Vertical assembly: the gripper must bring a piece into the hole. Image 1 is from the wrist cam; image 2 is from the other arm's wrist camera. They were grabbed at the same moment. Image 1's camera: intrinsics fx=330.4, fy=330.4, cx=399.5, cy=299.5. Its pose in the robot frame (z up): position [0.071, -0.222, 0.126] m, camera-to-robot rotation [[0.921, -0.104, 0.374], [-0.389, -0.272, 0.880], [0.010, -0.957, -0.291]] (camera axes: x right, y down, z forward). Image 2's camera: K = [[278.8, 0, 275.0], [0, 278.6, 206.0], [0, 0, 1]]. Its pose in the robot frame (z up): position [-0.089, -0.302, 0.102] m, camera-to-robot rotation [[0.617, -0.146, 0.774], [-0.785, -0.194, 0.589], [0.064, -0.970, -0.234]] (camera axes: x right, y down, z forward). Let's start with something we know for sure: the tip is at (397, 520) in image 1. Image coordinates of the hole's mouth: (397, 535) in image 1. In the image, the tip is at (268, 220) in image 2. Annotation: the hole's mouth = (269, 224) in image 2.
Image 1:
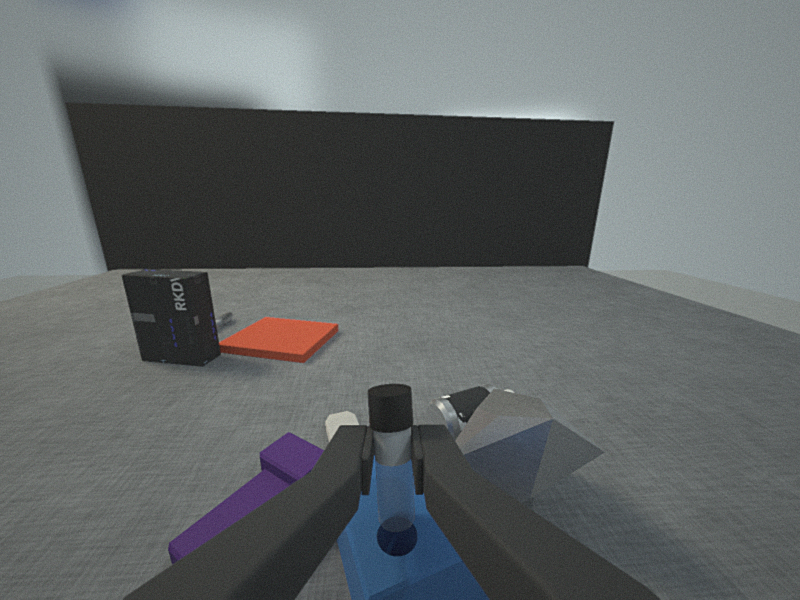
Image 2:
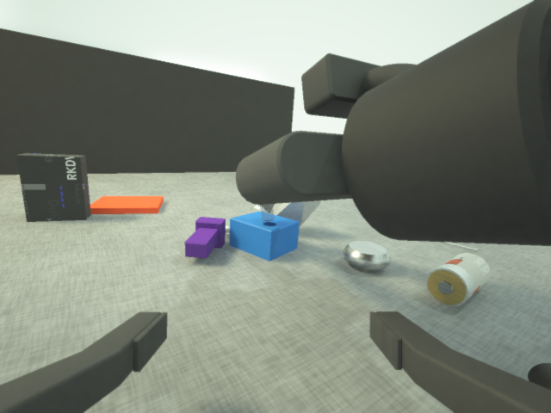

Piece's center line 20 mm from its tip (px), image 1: (393, 456)
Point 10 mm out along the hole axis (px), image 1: (397, 510)
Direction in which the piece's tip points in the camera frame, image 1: [0.06, 1.00, 0.01]
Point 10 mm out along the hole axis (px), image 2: (270, 213)
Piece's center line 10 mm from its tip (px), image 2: (266, 209)
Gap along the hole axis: 3 mm
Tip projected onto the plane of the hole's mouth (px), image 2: (268, 223)
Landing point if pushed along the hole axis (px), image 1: (397, 526)
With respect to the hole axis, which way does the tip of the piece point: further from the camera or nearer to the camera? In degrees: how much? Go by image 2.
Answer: 12 degrees nearer
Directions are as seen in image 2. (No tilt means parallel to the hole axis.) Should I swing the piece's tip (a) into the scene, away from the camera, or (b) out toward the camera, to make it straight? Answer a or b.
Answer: a
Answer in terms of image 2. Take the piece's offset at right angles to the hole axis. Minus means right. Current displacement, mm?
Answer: 1 mm
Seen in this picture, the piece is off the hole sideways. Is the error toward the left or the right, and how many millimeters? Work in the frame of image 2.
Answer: Toward the left, 1 mm
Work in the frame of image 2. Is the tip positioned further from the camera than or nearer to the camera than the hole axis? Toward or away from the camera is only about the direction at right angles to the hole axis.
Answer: Further
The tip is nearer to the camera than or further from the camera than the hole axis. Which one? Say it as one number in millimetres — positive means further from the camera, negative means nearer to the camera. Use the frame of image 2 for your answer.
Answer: 3
